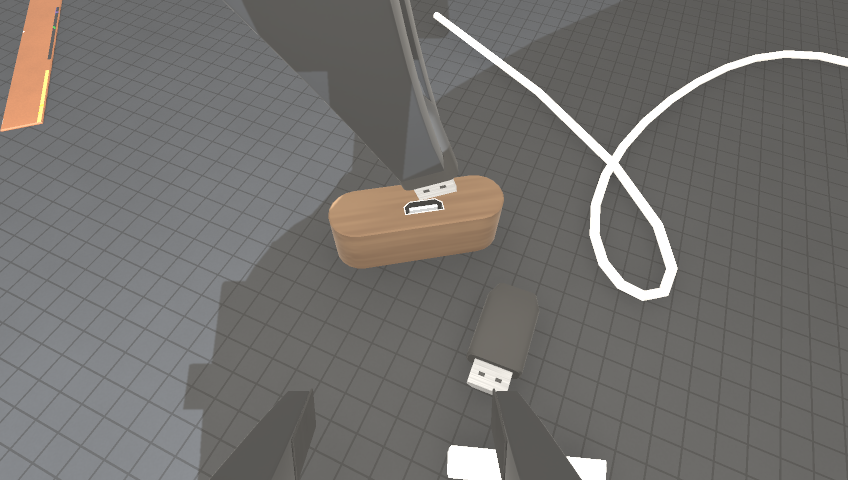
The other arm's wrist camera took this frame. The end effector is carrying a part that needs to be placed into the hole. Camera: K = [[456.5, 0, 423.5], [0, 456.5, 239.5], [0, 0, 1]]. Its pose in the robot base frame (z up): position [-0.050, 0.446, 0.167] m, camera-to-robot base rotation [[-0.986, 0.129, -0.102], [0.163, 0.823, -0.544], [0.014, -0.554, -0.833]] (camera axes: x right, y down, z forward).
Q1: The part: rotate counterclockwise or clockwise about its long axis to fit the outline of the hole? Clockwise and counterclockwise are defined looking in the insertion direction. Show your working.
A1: Across its tip, its midline runs from [419, 196] to [456, 186]
Matched to the hole, that would run from [420, 198] to [456, 184]
So it's rolled about 8° clockwise
Answer: Counterclockwise
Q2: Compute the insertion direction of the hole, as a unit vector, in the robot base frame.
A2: [0.00, 0.00, -1.00]
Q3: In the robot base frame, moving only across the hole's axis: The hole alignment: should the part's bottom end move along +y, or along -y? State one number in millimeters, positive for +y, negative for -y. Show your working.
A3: Move right ≈ -5.3 mm, along [-0.98, 0.20, 0.00]
Move farther from the camera ≈ 4.0 mm, along [-0.20, -0.98, 0.00]
y: -5.3 × 0.2 + 4.0 × -0.98 = -5.0 mm
Answer: -5.0
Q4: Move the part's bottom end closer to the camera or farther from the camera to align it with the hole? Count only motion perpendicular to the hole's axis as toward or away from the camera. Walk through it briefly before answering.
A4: Tip at [438, 191], hole at [423, 206]
Gap along the axis ≈ 14.0 mm
Pushed straight in, it lands at [436, 214]
Its miss has a component of 8.1 px closer to the camera
Scale that way ≈ 2.03 px/mm
Offset = 8.1 / 2.03 = 4.0 mm
Answer: Farther
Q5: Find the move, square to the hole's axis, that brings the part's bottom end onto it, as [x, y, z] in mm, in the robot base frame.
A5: [4.3, -5.0, 0.0]
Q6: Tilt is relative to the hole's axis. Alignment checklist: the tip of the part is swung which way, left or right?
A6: right
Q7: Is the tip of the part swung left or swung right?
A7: It's swung right.
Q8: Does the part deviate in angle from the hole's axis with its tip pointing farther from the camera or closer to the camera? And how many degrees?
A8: 0°
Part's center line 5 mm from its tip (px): [433, 182]
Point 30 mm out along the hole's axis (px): [424, 151]
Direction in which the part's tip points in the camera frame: [0.33, 0.54, 0.78]
